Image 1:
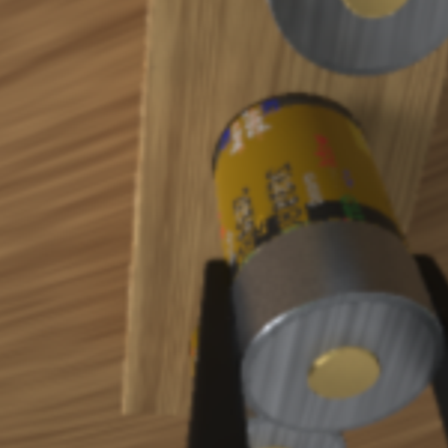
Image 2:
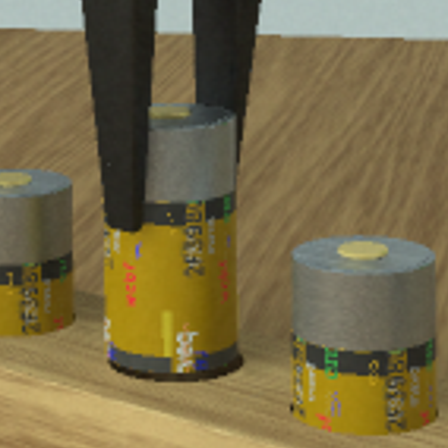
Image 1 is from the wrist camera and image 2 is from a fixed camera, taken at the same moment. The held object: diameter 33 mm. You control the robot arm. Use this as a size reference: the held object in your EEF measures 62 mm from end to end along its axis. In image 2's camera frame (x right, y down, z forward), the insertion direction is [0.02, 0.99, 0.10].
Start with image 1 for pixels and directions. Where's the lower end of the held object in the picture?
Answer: [290, 161]
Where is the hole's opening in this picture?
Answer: [290, 161]
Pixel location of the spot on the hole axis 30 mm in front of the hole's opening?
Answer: [312, 248]
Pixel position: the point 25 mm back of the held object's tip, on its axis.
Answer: [309, 232]
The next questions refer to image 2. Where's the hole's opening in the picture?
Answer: [176, 360]
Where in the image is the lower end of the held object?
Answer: [172, 353]
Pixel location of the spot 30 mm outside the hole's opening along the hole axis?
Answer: [174, 244]
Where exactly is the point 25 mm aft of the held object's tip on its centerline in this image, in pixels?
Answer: [170, 256]
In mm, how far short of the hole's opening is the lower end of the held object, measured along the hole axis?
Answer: 1.7 mm
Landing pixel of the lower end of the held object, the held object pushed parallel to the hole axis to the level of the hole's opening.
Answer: [172, 360]
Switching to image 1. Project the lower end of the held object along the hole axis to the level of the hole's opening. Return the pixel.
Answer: [289, 157]
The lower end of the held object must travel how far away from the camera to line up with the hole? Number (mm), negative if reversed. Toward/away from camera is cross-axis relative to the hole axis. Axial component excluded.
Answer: 1.0
